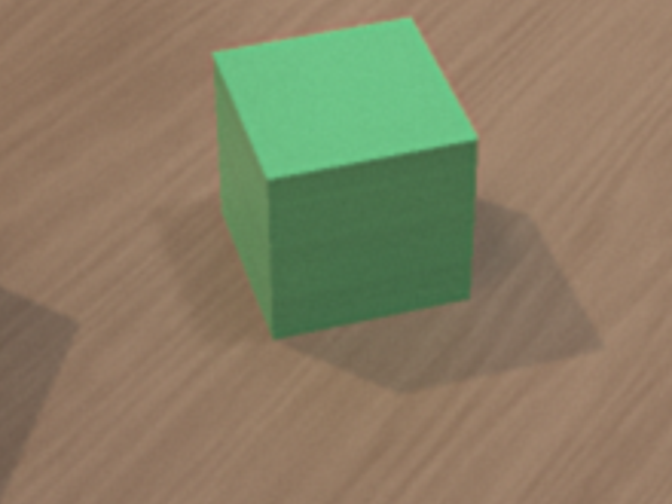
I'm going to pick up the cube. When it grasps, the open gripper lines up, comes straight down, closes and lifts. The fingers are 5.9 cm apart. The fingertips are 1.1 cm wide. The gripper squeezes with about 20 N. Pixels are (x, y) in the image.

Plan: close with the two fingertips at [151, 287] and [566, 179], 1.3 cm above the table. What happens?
It's held firmly, and lifts cleanly.
